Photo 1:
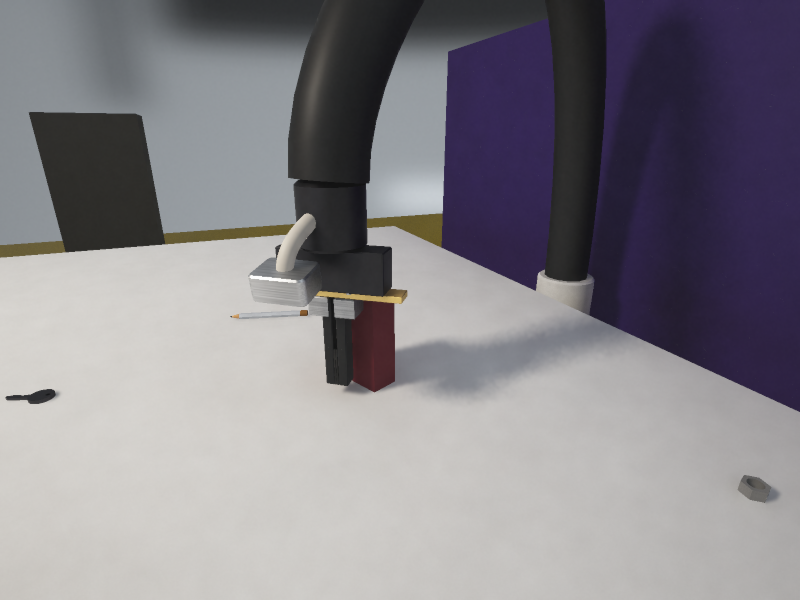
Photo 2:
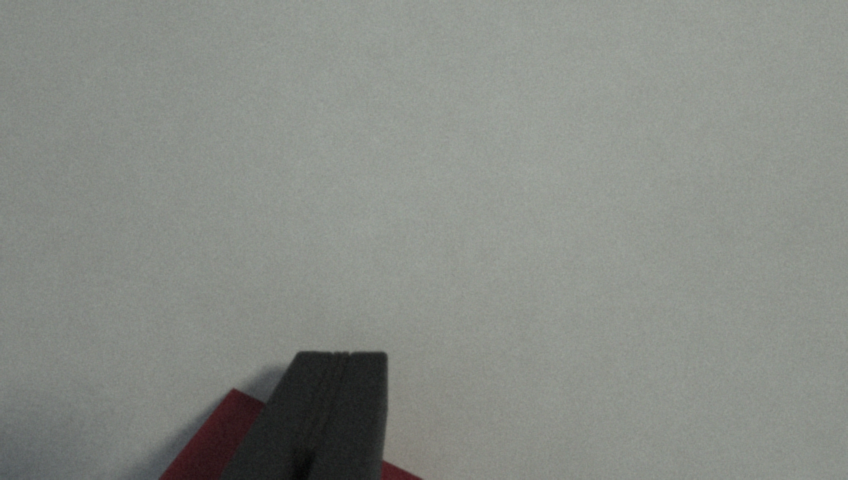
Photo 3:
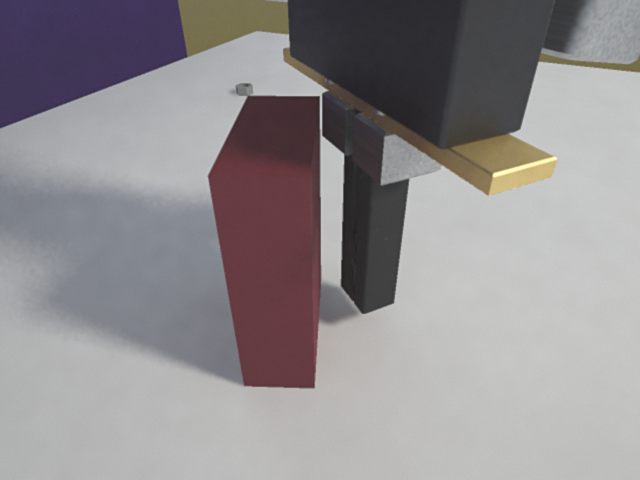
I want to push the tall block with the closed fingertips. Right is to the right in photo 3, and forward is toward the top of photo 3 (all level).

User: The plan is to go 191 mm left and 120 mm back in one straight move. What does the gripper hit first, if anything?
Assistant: The tall block
